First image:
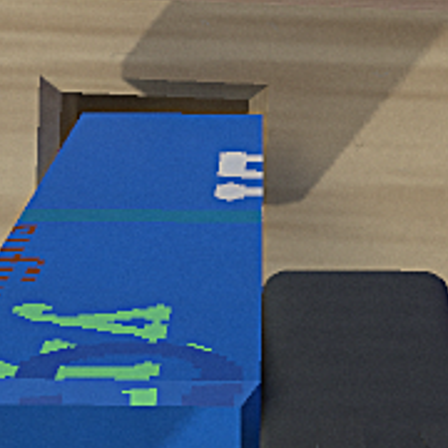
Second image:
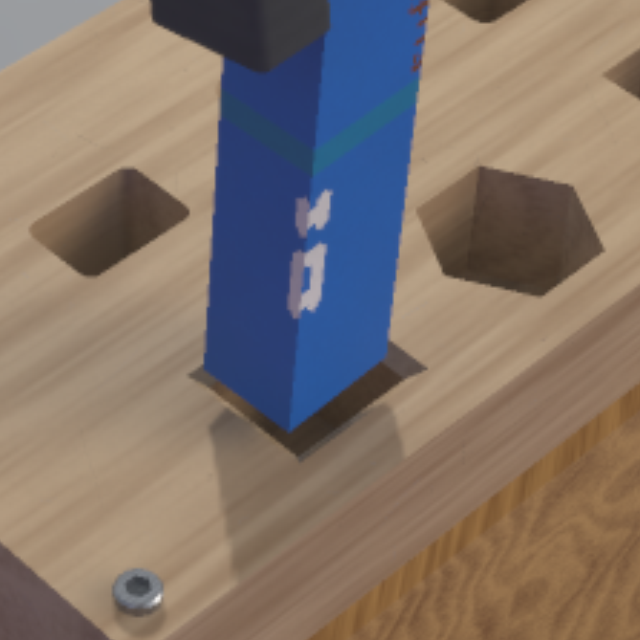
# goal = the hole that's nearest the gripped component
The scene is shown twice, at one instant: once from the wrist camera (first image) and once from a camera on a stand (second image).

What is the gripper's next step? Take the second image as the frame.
Roll the gripped component 2° clockwise, as seen from its tail end. Move the gripped component 1.4 mm right and 1.4 mm to the far side. Then push it straight in.
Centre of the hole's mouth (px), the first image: (150, 175)
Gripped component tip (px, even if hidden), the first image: (172, 182)
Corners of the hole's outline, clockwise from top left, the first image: (58, 95), (248, 103), (242, 255), (53, 246)
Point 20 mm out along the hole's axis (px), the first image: (133, 233)
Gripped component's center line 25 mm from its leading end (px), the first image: (154, 255)
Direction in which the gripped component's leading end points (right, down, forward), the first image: [0.04, -0.05, 1.00]
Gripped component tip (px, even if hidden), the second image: (294, 368)
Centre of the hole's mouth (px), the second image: (307, 372)
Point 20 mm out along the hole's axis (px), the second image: (318, 237)
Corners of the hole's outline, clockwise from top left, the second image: (209, 376), (316, 302), (406, 368), (298, 446)
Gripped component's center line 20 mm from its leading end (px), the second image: (306, 233)
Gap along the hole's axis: 1.9 mm
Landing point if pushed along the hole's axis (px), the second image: (293, 381)
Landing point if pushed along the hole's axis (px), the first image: (174, 177)
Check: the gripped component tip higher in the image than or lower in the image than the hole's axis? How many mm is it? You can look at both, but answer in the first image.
0.2 mm lower
